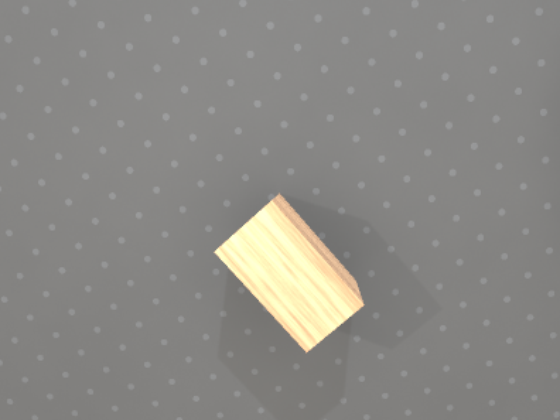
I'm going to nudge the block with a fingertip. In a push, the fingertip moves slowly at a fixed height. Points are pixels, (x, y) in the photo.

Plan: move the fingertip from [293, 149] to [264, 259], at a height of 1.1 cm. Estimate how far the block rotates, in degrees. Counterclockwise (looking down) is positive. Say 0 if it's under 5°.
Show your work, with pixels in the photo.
In the photo, it goes mostly down.
The center of mass is at [292, 267]. Projected to the push's height, it's at [293, 263].
The push's line passes left of the center of mass.
Pushing down, left of the center of mass, turns it counterclockwise.
Answer: 45
